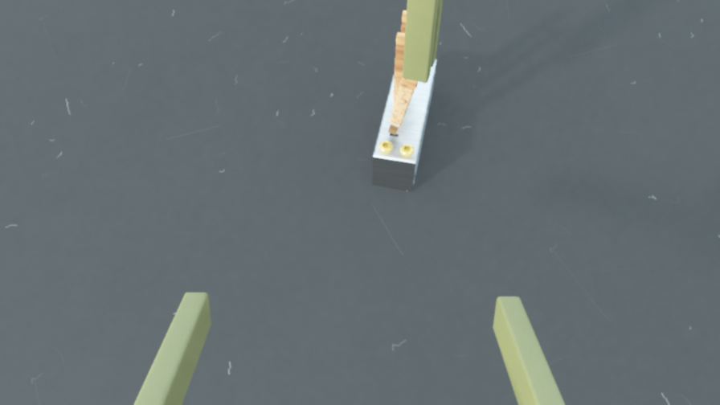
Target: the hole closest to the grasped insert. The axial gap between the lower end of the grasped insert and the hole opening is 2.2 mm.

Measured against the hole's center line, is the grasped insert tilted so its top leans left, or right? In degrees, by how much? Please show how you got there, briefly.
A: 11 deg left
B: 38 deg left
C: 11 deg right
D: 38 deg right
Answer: Tip at [392, 132]
30 mm back along its center line: [409, 83]
If it were straight, that would be at [395, 84]
The difference has a component of 14.0 px right
At about 2.45 px/mm, that's 14.0 / 2.45 = 5.7 mm
Its top leans asin(5.7 / 30) = 11° that way, so its tip points left
=> C
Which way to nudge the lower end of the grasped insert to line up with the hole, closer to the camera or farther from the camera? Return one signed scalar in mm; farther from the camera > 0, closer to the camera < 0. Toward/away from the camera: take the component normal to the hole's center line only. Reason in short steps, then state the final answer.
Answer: Tip at [392, 132], hole at [394, 134]
Gap along the axis ≈ 2.2 mm
Pushed straight in, it lands at [391, 135]
Its miss has a component of 1.0 px closer to the camera
Scale that way ≈ 1.71 px/mm
Offset = 1.0 / 1.71 = 0.6 mm
=> 0.6
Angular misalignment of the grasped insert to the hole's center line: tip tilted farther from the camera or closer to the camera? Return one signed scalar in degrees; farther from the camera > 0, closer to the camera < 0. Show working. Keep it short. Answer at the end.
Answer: If it were straight, the grasped insert would be seen about 40° from end-on
It's seen about 45° from end-on
Its top leans 45 - 40 = 5° farther from the camera, so its tip points closer to the camera
=> -5
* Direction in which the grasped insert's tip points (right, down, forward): [-0.19, 0.59, 0.79]
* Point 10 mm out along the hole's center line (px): [395, 120]
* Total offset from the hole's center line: 1.1 mm
